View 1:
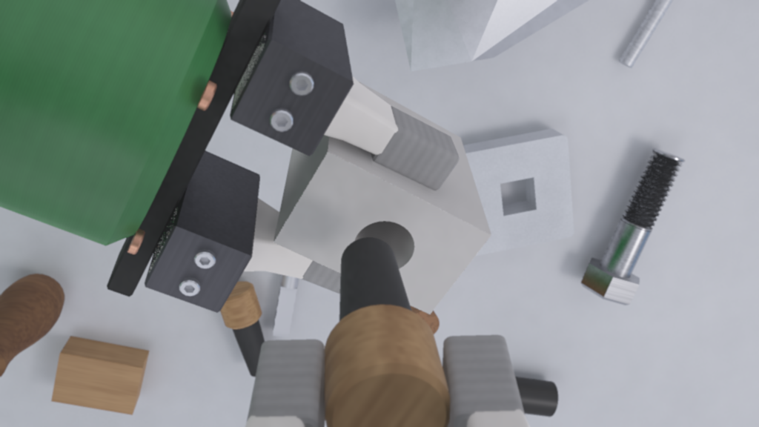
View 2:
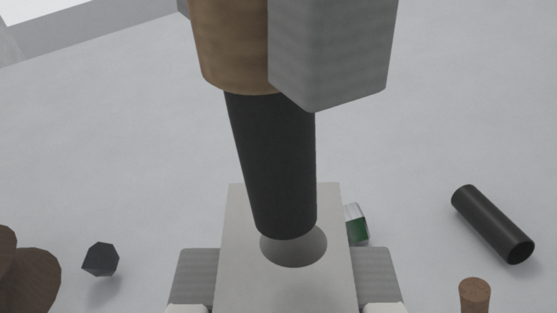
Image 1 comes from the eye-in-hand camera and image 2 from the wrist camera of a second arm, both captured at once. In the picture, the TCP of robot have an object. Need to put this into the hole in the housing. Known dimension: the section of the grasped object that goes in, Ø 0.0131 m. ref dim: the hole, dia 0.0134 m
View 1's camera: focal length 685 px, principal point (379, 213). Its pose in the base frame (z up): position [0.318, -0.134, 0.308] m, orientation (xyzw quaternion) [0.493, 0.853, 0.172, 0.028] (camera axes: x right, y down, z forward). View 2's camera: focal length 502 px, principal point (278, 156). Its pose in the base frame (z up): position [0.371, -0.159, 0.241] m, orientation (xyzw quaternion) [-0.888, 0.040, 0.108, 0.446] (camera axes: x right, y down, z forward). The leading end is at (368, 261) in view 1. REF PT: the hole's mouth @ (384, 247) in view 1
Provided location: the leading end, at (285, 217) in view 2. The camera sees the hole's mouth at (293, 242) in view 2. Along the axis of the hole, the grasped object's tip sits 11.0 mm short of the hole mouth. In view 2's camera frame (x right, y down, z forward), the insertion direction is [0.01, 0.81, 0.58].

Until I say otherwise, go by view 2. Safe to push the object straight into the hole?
No. Tilt the object's rear end 5 degrees right, pivoting on its leading end. Shift the object 1 mm right and 5 mm to the far side. Then slide it straight in.
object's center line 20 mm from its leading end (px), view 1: (375, 317)
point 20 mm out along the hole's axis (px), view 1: (387, 303)
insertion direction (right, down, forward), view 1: [-0.03, -0.50, 0.87]
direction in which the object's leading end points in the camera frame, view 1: [-0.08, -0.43, 0.90]
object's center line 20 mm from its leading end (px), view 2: (273, 120)
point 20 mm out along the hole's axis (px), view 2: (293, 159)
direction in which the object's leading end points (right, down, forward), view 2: [0.11, 0.81, 0.57]
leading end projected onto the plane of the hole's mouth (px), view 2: (286, 261)
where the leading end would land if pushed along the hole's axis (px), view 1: (367, 232)
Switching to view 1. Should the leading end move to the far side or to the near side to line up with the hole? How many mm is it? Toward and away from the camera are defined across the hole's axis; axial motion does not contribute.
4 mm to the far side
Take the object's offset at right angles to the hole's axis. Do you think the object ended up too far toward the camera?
Yes
